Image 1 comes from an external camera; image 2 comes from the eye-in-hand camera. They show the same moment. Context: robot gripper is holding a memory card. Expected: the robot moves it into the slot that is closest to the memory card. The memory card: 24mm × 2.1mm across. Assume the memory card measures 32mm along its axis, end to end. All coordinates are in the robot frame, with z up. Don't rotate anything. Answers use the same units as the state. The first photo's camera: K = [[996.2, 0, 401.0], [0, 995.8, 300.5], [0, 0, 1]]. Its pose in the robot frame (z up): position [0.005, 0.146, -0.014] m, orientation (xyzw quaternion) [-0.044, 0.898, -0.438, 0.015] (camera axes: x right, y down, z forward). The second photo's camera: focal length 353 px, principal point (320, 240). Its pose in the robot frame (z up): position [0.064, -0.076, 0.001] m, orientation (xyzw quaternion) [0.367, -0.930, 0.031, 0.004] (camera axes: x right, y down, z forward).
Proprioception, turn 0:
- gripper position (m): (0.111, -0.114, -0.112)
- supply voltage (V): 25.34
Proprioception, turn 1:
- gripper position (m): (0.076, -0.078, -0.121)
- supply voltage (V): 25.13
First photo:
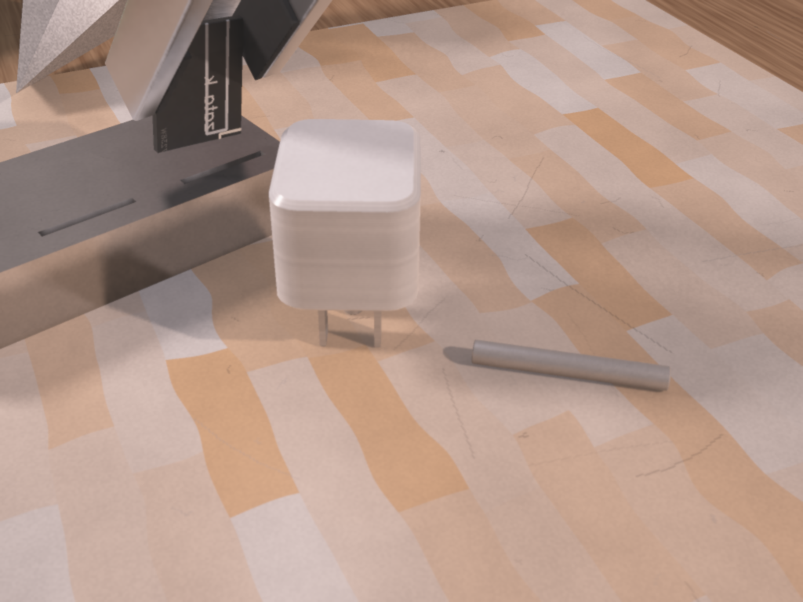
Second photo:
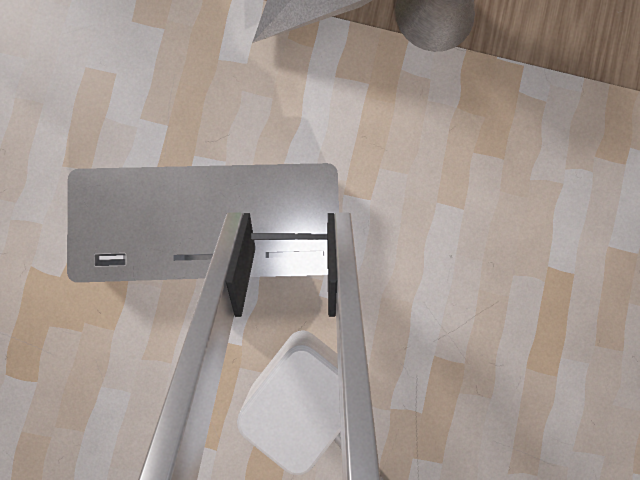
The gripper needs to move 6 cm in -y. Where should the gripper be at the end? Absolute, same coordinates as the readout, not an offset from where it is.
(0.076, -0.138, -0.121)
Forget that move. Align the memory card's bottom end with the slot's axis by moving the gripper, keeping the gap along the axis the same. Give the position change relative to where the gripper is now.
(-0.007, 0.003, 0.000)
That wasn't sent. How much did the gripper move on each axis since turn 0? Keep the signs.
(-0.035, 0.036, -0.009)
